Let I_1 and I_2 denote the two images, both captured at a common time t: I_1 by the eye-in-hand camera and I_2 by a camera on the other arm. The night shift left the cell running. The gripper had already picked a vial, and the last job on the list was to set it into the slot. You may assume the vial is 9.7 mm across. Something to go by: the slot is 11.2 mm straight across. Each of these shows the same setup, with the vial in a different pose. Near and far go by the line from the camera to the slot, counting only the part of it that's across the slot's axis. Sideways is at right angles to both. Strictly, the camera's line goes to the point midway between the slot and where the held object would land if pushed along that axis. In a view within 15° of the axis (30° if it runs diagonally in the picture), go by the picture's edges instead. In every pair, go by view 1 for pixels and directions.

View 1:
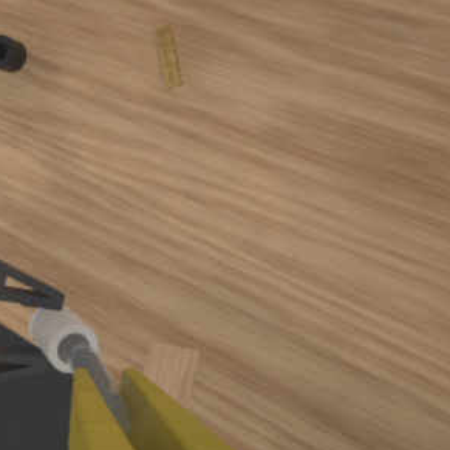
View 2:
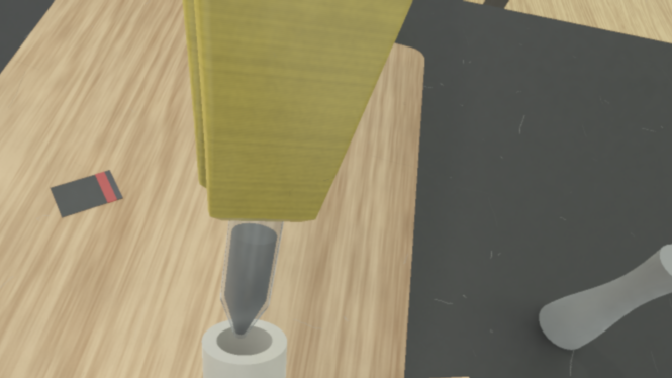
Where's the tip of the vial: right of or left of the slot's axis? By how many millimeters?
2 mm right

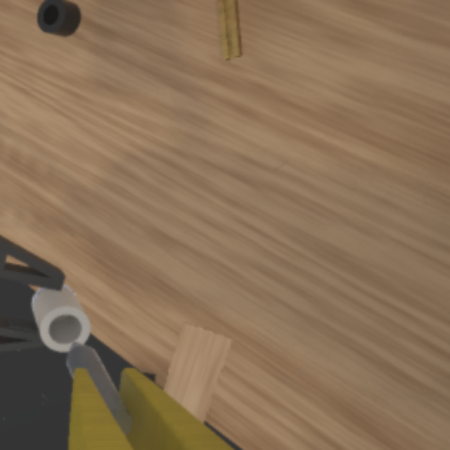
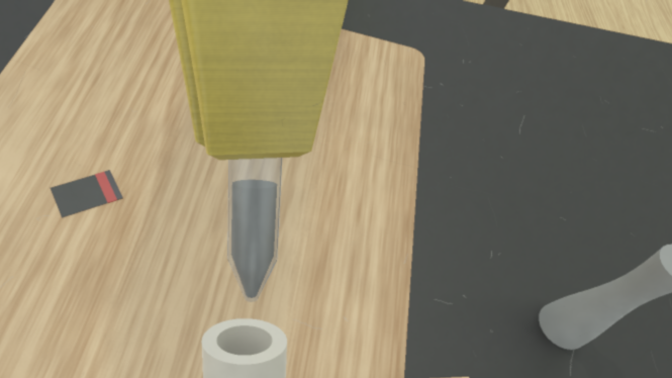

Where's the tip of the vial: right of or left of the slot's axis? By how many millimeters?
1 mm right

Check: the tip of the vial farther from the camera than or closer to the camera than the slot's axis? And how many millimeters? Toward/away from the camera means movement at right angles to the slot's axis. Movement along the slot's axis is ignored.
2 mm farther

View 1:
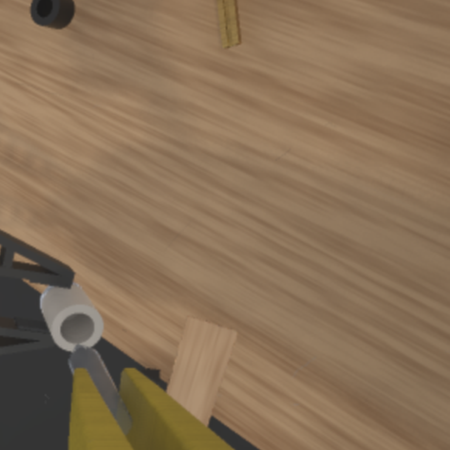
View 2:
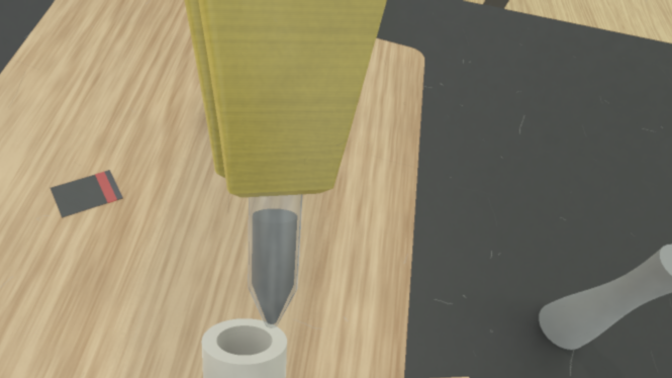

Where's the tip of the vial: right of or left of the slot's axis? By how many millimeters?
3 mm left

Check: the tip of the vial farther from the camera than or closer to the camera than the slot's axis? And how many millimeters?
5 mm farther

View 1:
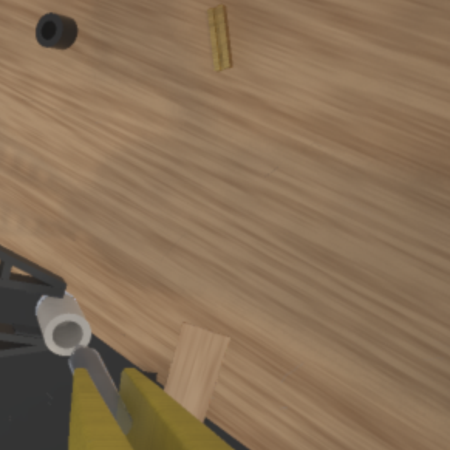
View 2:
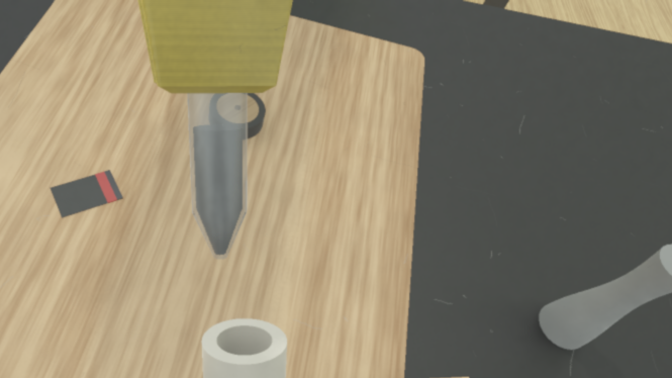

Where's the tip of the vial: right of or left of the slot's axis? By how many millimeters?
2 mm right

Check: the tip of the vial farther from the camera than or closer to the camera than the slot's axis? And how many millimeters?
4 mm closer

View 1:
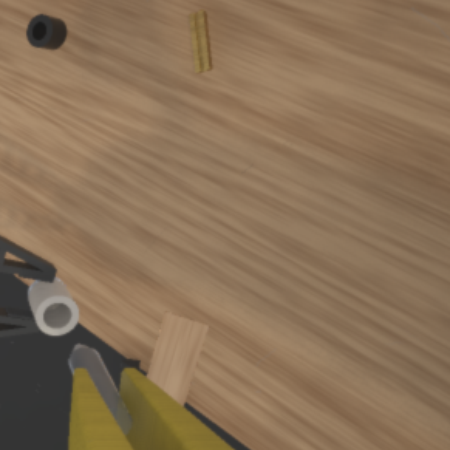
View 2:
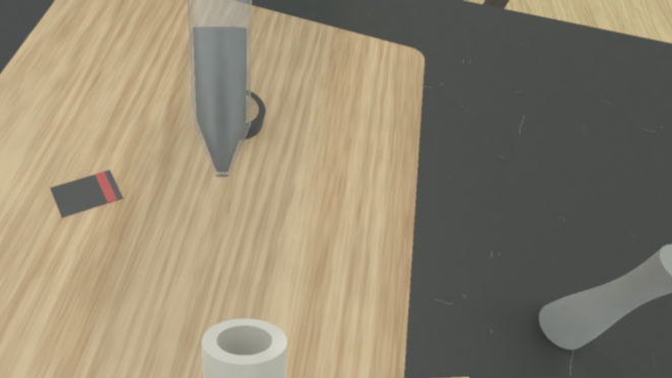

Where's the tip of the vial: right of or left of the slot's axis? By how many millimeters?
2 mm right

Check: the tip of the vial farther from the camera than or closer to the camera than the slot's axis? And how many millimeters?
3 mm closer
